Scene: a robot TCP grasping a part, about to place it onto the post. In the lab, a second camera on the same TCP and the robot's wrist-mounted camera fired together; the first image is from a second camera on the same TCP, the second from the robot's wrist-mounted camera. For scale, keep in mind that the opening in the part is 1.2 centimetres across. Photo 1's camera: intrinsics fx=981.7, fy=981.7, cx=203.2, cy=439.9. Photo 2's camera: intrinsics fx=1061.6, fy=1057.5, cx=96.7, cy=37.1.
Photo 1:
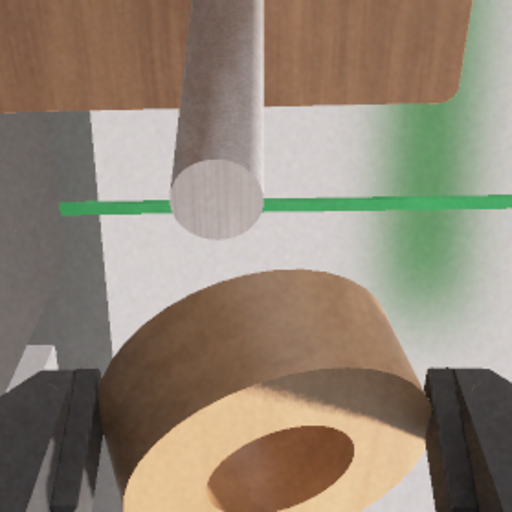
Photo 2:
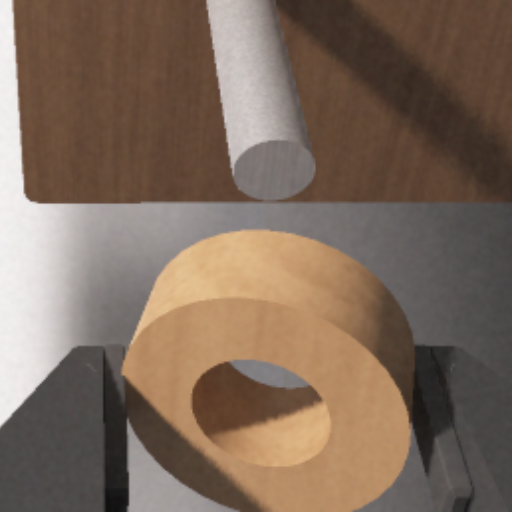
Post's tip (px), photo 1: (216, 201)
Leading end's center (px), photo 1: (244, 376)
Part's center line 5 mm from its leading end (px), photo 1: (262, 424)
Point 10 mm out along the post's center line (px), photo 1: (213, 263)
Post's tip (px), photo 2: (274, 170)
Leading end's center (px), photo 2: (276, 338)
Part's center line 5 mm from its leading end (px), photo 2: (268, 375)
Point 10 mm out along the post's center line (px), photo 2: (286, 235)
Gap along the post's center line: 24 mm
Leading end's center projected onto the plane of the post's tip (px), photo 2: (247, 164)
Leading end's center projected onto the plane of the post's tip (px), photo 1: (247, 208)

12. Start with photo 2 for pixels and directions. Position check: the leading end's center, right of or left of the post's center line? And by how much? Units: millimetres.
3 mm left

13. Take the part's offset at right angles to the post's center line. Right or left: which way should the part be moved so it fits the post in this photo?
right

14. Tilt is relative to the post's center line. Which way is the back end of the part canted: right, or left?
It's canted left.

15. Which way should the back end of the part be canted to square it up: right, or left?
It should be canted right.

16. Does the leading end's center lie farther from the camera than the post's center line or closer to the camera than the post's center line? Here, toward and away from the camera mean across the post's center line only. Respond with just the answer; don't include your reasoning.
Closer

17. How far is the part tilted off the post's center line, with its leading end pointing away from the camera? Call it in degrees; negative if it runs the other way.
+13

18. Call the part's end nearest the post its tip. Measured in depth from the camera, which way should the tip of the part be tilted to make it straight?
Toward the camera
